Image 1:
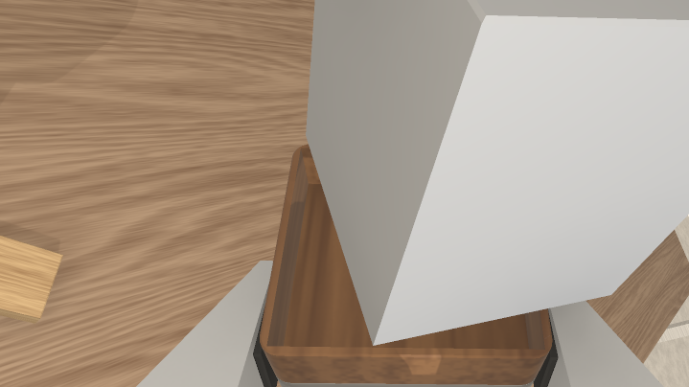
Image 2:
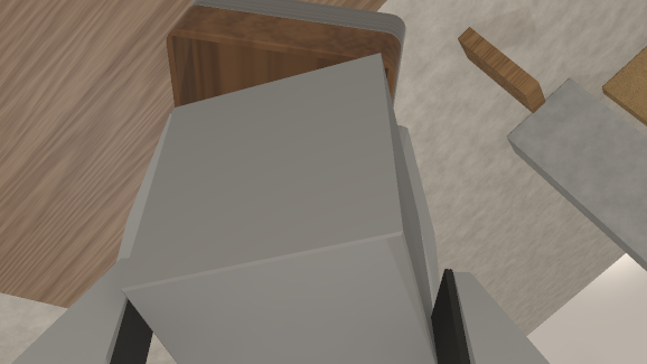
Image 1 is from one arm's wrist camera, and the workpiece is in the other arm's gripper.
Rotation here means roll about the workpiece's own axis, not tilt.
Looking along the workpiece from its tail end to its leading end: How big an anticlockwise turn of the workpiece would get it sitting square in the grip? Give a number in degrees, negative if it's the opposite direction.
-19
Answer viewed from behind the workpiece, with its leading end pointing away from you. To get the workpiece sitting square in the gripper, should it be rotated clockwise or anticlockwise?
Clockwise
